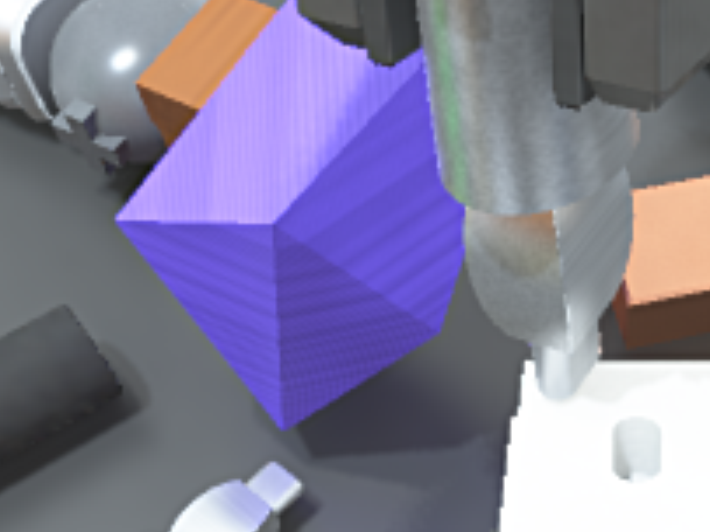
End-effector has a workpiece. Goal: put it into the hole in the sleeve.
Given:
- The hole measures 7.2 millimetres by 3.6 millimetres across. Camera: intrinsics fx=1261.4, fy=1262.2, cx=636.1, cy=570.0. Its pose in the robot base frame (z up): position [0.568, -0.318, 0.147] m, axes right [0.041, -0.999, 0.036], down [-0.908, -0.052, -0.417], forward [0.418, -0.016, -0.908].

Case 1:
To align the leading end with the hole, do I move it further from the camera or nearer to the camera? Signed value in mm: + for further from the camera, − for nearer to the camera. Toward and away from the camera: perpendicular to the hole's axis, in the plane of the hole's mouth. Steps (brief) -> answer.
Leading end at x=570, y=371, hole at x=636, y=448
Gap along the axis ≈ 0.9 mm
Pushed straight in, it lands at x=570, y=382
Its miss has a component of 67.6 px further from the camera
Scale that way ≈ 8.75 px/mm
Offset = 67.6 / 8.75 = 7.7 mm
Answer: -7.7
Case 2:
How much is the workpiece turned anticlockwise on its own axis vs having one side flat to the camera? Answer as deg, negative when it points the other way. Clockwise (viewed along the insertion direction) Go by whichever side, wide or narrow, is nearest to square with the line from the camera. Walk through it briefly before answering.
Across its leading end, its midline runs from x=552, y=366 to x=587, y=377
Square to the camera, that would run from x=550, y=374 to x=589, y=369
So it's rolled about 34° clockwise
Answer: -34
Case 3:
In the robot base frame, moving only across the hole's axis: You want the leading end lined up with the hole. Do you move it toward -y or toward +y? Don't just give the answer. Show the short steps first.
Move to the right ≈ 4.6 mm, along [0.07, -1.00, 0.02]
Move further from the camera ≈ -7.7 mm, along [0.94, 0.06, -0.34]
y: 4.6 × -1.0 + -7.7 × 0.06 = -5.1 mm
Answer: -y
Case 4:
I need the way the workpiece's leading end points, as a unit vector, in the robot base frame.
[-0.21, -0.10, -0.97]
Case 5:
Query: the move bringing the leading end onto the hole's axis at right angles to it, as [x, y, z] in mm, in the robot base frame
[-6.9, -5.0, 2.8]
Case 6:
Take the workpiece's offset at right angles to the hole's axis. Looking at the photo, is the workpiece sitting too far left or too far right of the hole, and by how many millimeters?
Too far left, 4.6 mm
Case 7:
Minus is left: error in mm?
-4.6 mm
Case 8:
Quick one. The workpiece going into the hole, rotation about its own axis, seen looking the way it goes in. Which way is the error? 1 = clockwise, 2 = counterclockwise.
1
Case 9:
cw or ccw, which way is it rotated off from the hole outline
cw
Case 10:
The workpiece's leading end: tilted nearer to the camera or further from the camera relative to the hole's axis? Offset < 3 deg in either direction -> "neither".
Further
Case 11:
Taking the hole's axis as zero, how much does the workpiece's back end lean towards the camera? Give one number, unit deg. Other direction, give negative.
+7
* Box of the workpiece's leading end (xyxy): [538, 342, 601, 402]
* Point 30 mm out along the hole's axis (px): x=636, y=5
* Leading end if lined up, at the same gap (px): x=636, y=438
